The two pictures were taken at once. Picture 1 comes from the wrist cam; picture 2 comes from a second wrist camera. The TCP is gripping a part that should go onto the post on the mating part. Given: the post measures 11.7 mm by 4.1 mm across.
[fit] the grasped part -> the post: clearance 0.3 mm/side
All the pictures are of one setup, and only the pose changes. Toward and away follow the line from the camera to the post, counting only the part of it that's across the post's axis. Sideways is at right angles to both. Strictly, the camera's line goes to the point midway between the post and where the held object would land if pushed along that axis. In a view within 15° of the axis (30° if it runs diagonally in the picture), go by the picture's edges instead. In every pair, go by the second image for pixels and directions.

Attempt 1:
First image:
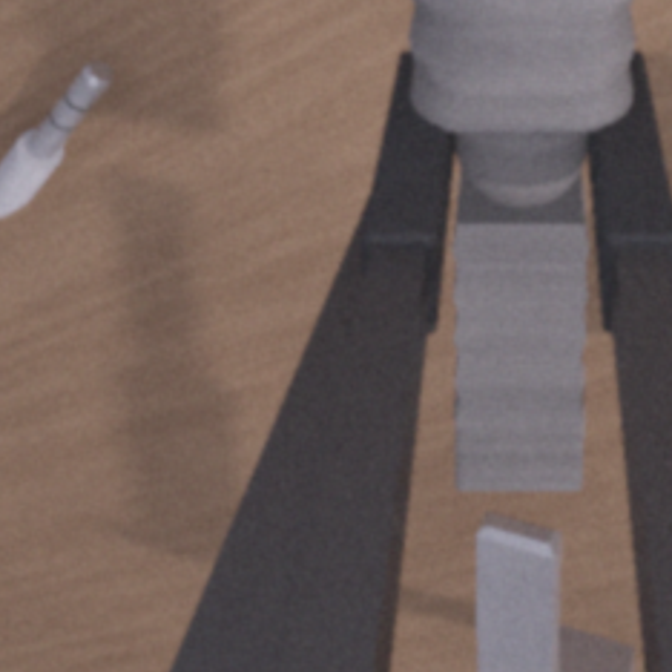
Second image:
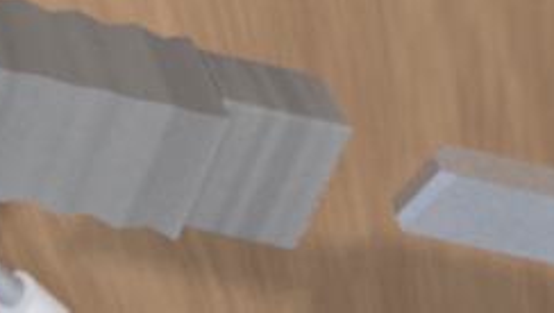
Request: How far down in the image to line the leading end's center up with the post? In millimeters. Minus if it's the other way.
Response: 0
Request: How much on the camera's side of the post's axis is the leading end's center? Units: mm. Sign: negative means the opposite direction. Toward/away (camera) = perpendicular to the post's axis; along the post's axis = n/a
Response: 0
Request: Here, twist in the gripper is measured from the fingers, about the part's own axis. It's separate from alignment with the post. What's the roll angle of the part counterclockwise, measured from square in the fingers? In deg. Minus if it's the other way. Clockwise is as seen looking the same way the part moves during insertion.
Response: 0
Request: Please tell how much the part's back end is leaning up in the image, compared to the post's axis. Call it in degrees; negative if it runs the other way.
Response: 0
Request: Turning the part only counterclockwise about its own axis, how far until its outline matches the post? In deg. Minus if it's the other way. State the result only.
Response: -17
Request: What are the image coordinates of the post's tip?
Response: [414, 185]

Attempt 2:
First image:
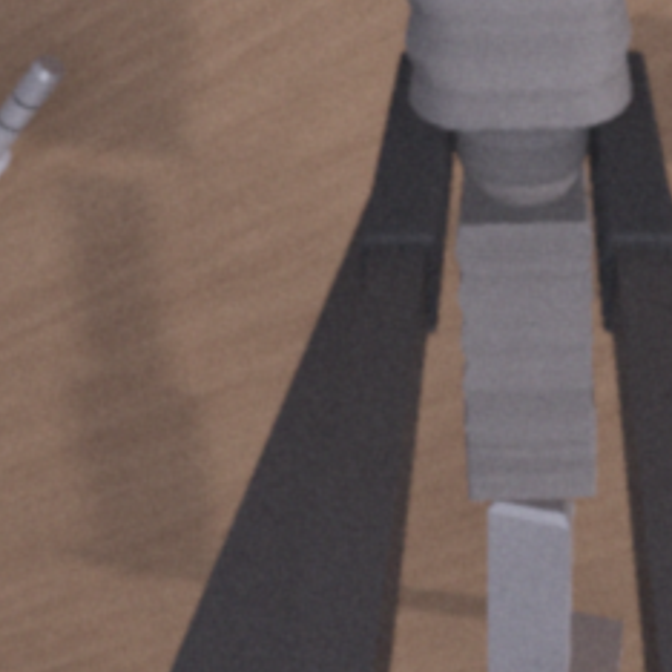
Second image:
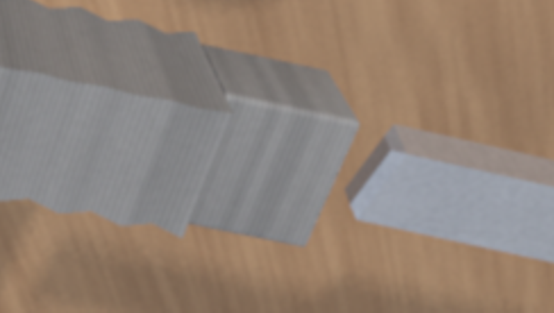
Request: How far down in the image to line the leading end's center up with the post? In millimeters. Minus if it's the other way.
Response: 0
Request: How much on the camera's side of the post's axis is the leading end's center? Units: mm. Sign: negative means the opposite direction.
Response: 0
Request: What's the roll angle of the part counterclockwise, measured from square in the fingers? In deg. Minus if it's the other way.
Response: 0
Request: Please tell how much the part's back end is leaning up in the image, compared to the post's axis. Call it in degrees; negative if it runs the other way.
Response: -1
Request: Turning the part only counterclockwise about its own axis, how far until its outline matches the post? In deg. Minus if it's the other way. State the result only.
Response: -12
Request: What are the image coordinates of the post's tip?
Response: [367, 170]

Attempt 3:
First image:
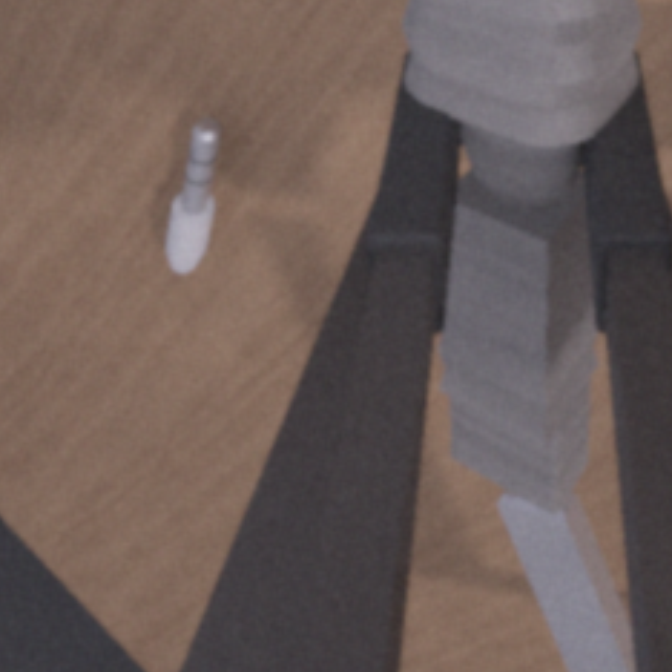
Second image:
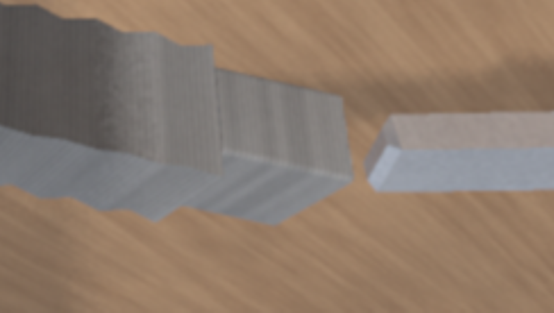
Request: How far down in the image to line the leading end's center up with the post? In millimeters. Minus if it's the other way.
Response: -1
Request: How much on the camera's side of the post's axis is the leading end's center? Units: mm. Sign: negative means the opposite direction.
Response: 2
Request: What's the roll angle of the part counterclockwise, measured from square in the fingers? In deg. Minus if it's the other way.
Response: -31
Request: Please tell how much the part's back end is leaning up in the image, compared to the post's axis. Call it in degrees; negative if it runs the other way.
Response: 12
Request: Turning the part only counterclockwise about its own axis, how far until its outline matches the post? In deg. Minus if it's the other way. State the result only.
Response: 4
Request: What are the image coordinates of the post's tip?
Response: [374, 154]
